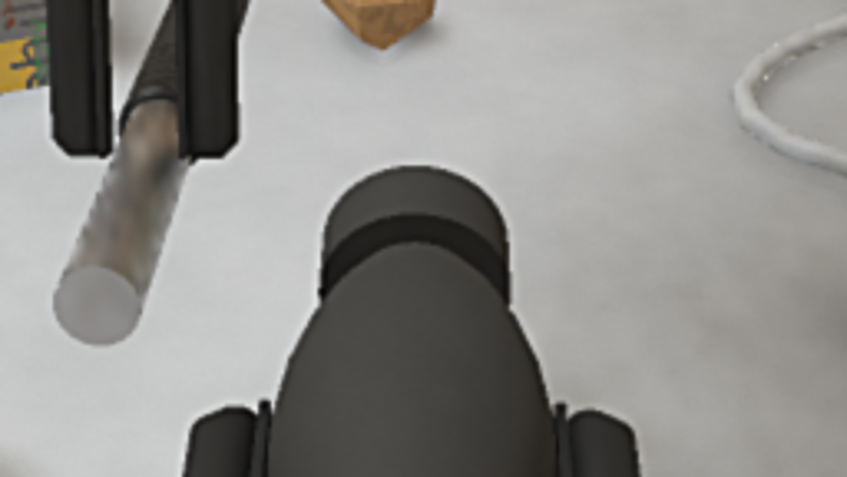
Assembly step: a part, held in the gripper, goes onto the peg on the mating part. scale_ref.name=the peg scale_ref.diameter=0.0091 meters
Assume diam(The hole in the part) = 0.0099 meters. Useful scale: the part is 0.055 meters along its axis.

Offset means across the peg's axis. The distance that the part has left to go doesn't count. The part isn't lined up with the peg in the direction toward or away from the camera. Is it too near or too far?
Too near

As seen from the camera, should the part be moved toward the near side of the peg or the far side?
far

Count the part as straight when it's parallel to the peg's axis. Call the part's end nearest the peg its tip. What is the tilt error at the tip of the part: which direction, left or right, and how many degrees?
Left, 2°

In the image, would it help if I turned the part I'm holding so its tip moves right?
Yes

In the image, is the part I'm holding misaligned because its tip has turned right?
No

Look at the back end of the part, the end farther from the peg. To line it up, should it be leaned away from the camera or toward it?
Toward it

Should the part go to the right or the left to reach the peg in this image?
The left

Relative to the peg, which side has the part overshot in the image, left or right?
Right

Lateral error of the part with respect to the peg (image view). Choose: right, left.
Right
